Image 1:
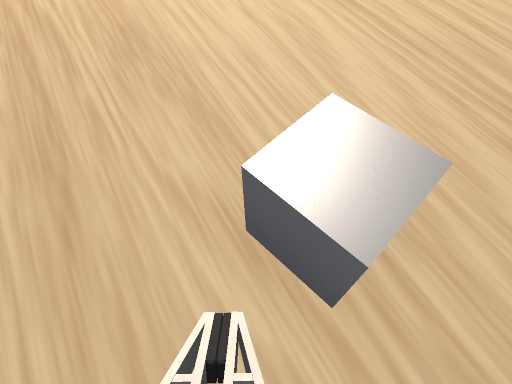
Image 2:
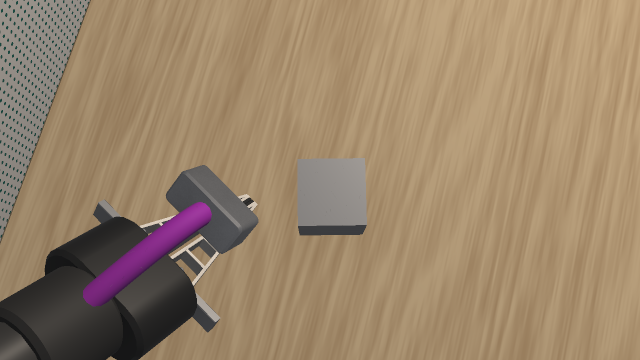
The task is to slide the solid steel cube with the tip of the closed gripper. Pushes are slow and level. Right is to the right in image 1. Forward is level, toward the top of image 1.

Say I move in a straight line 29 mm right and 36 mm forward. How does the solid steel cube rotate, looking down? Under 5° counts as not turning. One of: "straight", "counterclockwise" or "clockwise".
straight
